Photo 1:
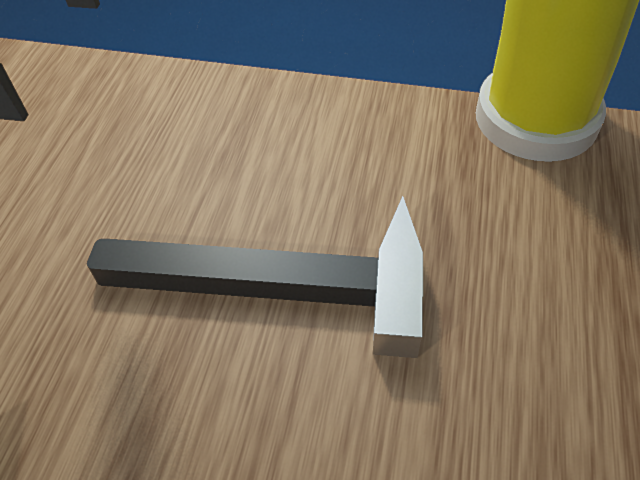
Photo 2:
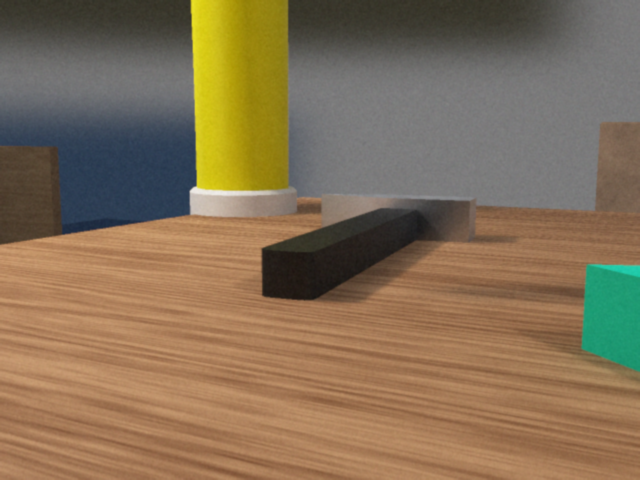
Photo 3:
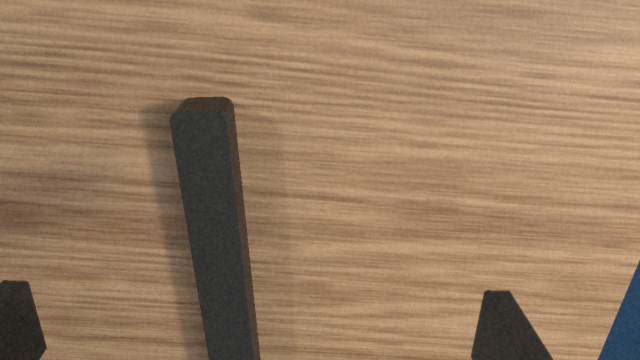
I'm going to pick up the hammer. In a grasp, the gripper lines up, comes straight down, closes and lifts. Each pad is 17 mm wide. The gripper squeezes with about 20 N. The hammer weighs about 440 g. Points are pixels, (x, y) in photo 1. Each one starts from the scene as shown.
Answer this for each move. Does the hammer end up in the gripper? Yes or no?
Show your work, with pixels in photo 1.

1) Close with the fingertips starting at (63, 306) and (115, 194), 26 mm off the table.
Way in: clear.
Between the pads: nothing. They close 7 mm short of it.
Answer: No

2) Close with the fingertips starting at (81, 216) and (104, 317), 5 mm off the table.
Way in: clear.
The fingers overlap it by 14 mm from their tips.
They only catch its edge, so the first finger pushes it aside.
Answer: No

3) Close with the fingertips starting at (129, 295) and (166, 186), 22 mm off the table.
Way in: clear.
Between the pads: nothing. They close 3 mm short of it.
Answer: No

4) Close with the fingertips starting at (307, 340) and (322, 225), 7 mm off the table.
Way in: clear.
The fingers overlap it by 12 mm from their tips.
Width at the pads: 22 mm
Once gripped, the pads press on it head-on.
Weight: about 440 g
Center of mass: (380, 284), 39 mm horizontally from the middle of where it's gripped
The pads can hold that.
Answer: Yes
